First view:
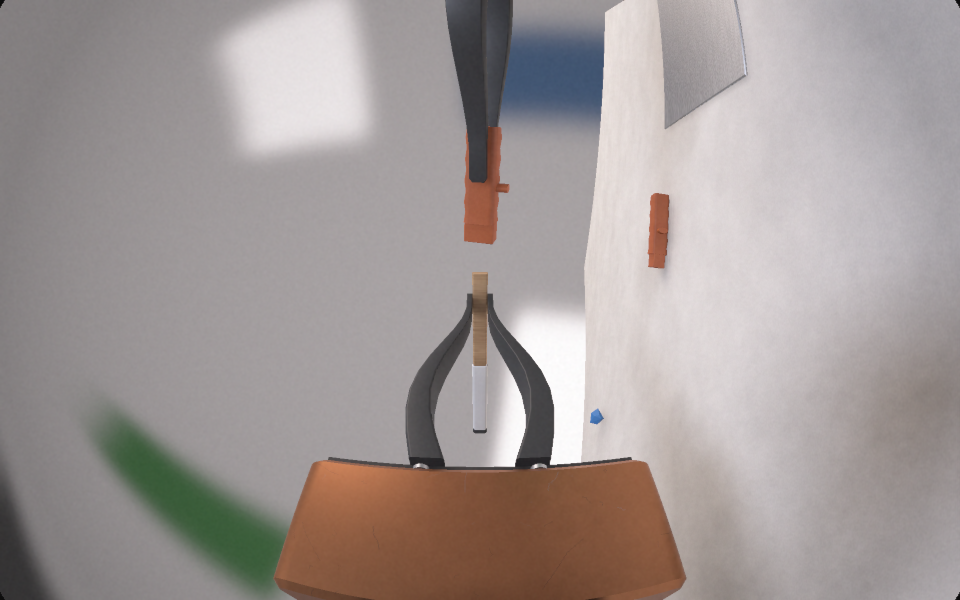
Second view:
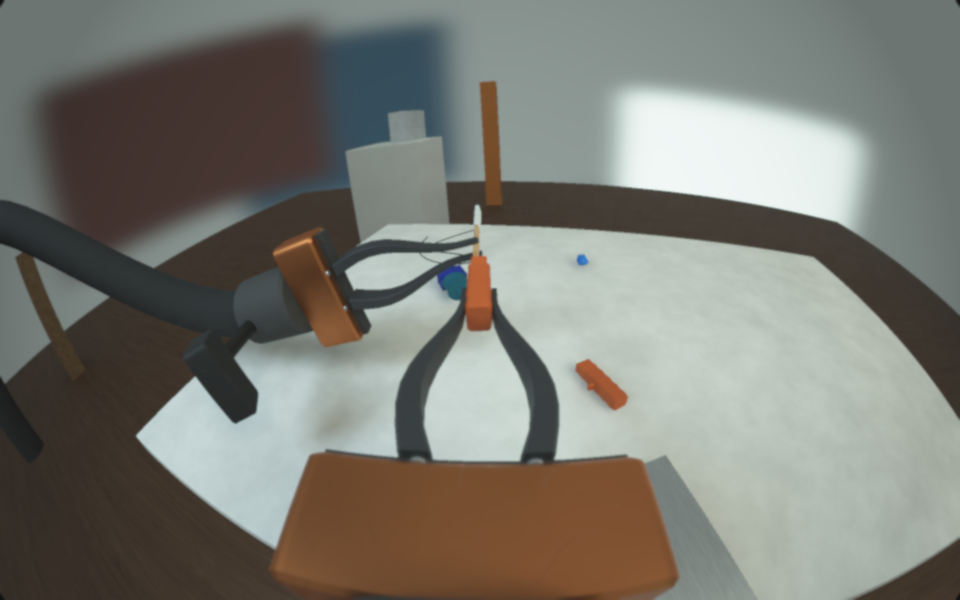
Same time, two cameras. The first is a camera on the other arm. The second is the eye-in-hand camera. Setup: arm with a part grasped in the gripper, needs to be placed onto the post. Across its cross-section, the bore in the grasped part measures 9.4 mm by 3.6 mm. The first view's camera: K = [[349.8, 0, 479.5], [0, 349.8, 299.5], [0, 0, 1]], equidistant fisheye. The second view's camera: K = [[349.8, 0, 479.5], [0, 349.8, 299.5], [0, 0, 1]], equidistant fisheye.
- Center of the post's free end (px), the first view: (480, 272)
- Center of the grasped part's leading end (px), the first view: (480, 240)
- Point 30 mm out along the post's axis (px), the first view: (480, 220)
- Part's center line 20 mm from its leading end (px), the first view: (481, 204)
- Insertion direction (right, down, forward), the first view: [0.00, 0.88, 0.47]
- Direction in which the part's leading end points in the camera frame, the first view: [-0.03, 0.88, 0.48]
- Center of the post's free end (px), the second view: (475, 256)
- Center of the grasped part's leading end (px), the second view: (479, 266)
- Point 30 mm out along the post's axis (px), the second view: (475, 275)
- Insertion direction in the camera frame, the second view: [0.01, -0.50, 0.86]
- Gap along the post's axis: 0.0182 m
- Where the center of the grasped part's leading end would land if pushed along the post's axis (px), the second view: (479, 256)
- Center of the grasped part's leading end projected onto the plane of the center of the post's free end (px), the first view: (480, 270)
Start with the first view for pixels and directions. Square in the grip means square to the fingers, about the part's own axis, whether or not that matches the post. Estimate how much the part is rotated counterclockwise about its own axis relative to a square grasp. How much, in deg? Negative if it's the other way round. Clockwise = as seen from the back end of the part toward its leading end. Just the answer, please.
3
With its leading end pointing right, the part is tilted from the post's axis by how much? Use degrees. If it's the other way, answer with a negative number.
-2
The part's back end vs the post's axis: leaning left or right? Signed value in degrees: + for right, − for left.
2
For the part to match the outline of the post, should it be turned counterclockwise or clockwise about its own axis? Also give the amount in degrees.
14 deg counterclockwise
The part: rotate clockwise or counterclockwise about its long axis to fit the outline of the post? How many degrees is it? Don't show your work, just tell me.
14 deg counterclockwise
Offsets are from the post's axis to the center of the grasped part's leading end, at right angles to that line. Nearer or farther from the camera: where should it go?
nearer
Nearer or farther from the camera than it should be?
farther
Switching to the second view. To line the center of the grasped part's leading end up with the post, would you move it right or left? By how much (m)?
0.0027 m left
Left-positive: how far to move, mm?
2.7 mm
